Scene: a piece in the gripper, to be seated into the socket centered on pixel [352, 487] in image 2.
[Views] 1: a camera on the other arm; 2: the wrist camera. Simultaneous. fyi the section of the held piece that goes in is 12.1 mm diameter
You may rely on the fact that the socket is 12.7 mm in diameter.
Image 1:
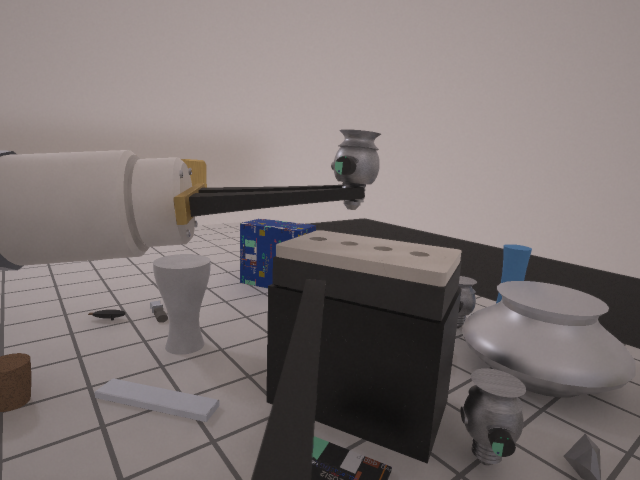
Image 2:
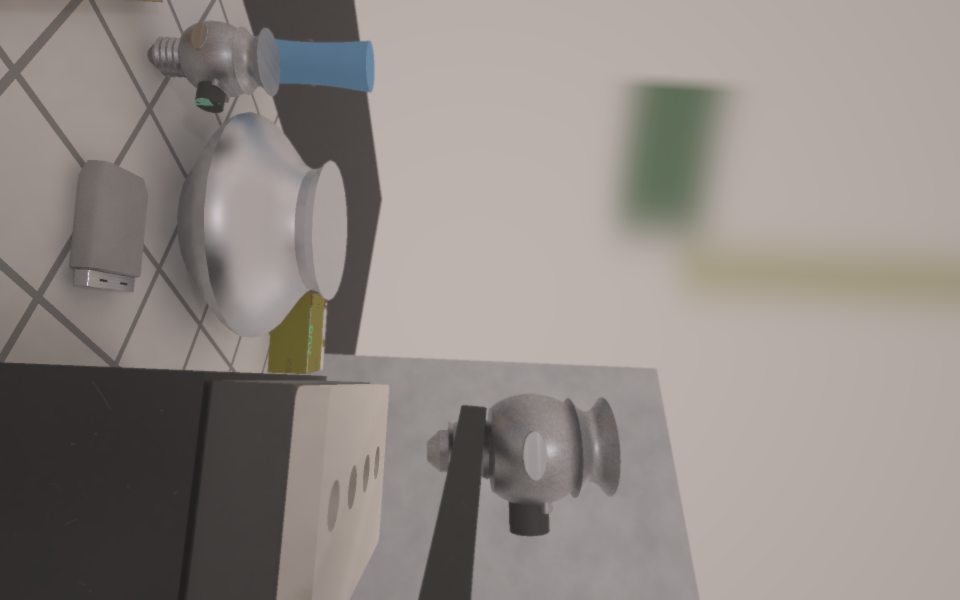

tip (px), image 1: (351, 209)
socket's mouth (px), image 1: (349, 243)
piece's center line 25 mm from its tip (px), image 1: (355, 174)
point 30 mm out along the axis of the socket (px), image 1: (352, 200)
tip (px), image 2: (427, 451)
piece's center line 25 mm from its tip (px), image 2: (510, 448)
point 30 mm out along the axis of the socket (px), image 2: (451, 490)
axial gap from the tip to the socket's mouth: 22 mm
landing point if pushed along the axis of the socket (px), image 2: (352, 448)
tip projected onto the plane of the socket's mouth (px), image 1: (349, 239)

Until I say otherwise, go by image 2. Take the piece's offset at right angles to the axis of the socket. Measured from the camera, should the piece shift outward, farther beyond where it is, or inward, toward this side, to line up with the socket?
Outward

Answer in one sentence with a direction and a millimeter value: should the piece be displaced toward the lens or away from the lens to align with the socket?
It should be displaced 7 mm away from the lens.

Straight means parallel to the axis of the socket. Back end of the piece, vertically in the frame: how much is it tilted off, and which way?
4°, up

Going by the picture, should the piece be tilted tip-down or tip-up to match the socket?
tip-up

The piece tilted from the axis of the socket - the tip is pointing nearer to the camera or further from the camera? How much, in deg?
1° nearer

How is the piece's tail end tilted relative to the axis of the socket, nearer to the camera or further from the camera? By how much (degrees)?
1° further

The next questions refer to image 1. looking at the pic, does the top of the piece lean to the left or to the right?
right

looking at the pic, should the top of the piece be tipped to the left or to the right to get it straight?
left

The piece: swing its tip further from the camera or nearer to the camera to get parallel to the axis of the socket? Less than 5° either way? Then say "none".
none

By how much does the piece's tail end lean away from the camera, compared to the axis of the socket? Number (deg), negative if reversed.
3
